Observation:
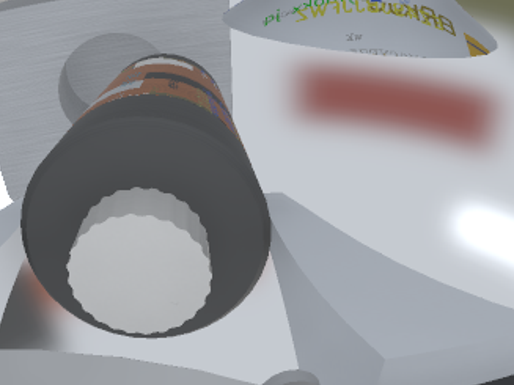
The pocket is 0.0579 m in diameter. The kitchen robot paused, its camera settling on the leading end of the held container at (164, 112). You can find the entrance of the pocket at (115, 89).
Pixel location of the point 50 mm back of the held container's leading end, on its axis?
(158, 144)

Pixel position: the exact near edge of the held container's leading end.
(156, 58)

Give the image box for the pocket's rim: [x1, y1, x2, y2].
[58, 32, 172, 141]

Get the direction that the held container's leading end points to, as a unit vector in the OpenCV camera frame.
[-0.10, -0.40, 0.91]

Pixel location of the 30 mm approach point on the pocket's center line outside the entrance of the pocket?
(116, 111)

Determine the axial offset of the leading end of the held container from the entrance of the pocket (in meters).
0.0189 m

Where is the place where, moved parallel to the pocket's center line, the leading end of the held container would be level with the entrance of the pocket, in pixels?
(160, 98)

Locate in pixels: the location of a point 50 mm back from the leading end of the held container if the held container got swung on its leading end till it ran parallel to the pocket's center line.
(180, 162)

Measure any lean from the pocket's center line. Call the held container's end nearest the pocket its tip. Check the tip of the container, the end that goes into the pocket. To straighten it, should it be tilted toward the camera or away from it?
Toward the camera

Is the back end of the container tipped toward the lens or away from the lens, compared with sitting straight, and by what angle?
Toward the lens, 10°

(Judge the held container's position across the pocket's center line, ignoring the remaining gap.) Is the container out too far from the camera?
Yes

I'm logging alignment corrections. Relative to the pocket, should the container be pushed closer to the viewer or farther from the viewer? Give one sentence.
It should be pushed closer to the viewer.

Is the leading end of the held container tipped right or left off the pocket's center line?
right

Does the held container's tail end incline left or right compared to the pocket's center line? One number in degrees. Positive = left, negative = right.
8
